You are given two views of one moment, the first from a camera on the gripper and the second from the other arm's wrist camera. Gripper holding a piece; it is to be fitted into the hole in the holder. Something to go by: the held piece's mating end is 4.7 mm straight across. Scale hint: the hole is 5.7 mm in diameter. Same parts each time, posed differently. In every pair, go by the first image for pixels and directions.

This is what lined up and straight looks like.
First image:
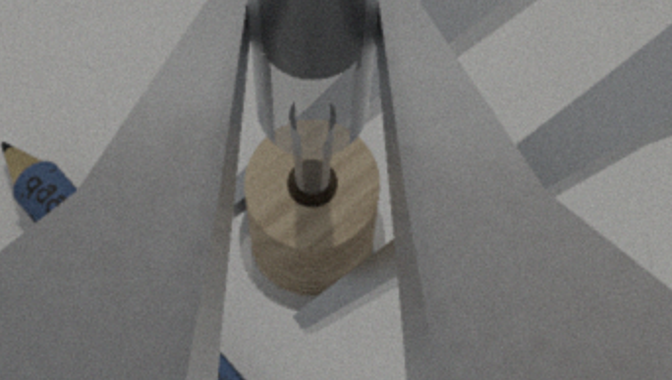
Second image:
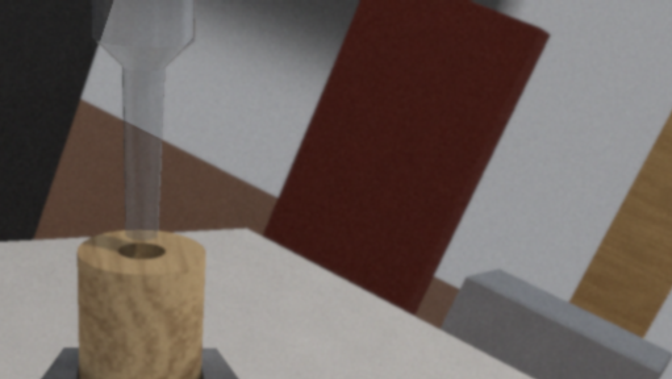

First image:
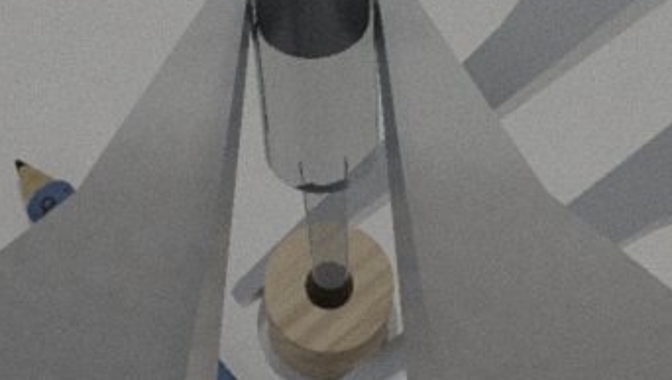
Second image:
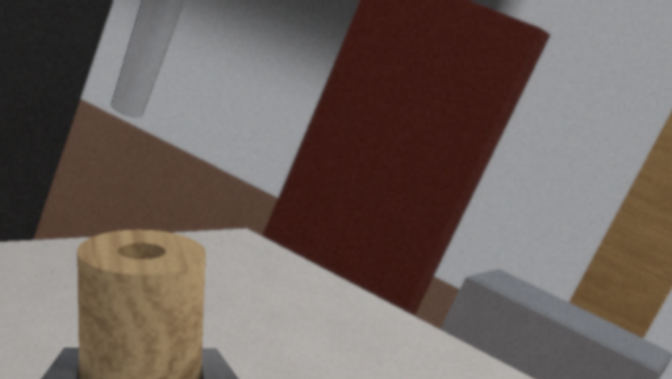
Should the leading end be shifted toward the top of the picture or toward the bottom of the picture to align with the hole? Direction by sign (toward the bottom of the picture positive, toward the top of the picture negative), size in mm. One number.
-2.3
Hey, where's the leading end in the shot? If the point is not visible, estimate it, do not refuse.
(330, 273)
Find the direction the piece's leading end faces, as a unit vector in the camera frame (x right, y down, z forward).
[0.02, 0.67, 0.74]

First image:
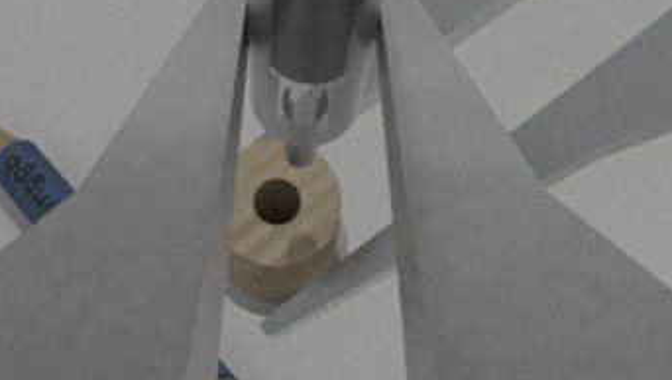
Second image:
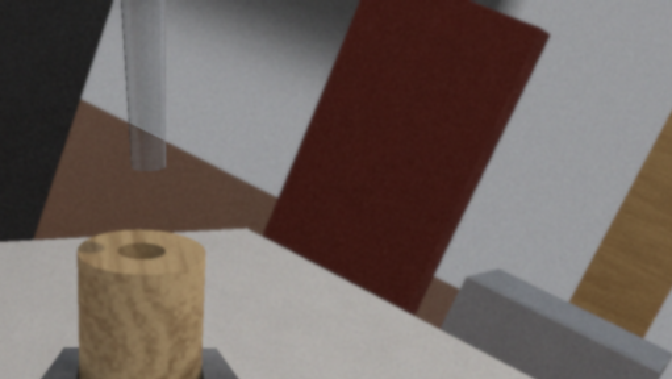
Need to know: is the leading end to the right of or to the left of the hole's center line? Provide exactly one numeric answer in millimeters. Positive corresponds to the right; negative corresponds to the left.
2.6
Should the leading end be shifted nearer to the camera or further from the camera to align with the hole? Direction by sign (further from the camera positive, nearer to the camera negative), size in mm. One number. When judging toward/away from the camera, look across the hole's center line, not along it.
-2.7
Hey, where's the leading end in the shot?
(300, 151)
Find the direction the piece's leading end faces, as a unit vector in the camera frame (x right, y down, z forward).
[-0.07, 0.34, 0.94]

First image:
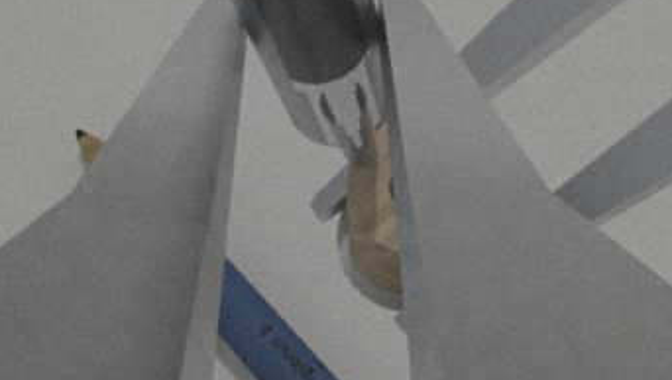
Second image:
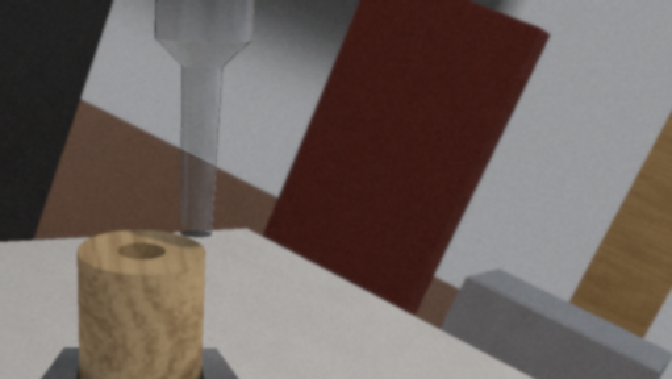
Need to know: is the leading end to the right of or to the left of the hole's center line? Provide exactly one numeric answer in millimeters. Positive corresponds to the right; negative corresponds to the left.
-6.1
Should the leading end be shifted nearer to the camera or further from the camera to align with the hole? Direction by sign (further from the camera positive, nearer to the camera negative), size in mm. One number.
-3.5
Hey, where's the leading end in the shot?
(361, 151)
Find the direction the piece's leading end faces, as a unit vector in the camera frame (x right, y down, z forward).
[0.09, 0.34, 0.94]

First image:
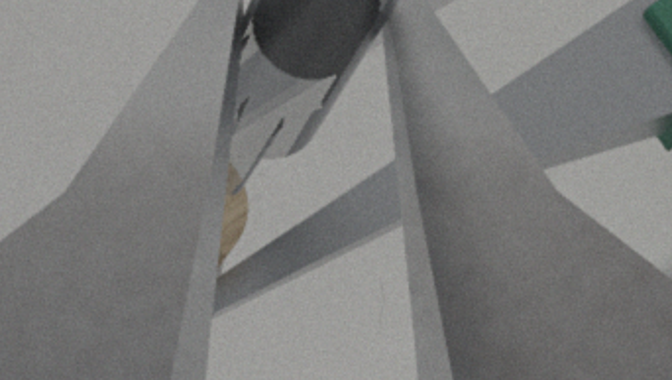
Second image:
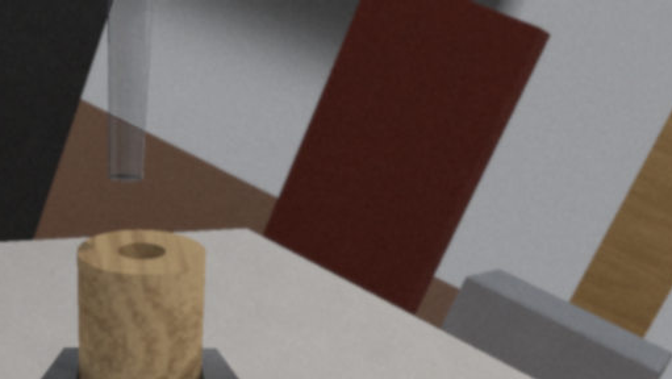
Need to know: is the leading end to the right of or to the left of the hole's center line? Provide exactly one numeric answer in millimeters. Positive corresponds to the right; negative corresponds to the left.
3.2
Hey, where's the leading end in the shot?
(228, 179)
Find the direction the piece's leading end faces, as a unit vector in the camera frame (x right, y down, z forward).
[-0.25, 0.42, 0.87]

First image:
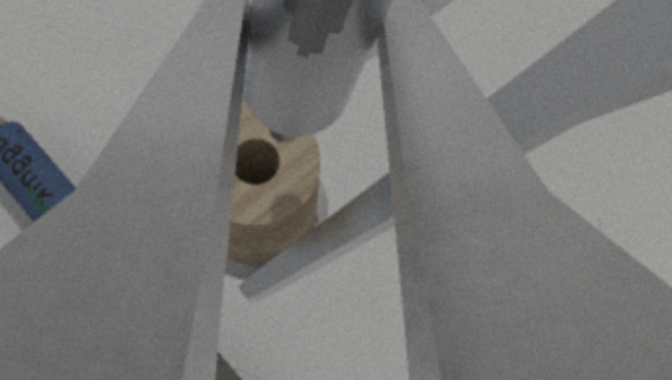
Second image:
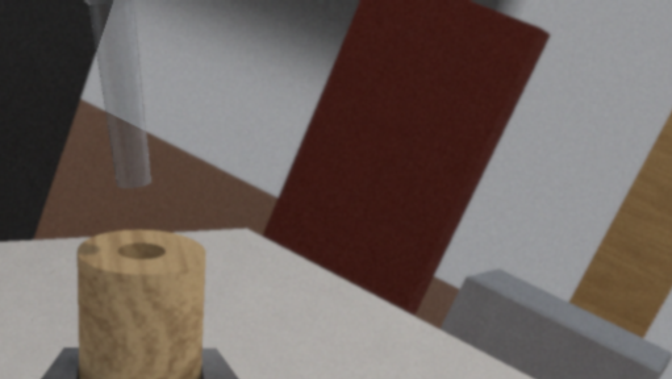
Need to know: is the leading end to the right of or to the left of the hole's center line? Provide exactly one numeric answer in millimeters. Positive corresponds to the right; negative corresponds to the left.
3.5
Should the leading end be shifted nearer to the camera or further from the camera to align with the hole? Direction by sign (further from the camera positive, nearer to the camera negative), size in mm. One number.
-1.1
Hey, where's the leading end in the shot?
(284, 126)
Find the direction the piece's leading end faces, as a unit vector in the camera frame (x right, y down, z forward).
[-0.11, 0.27, 0.96]
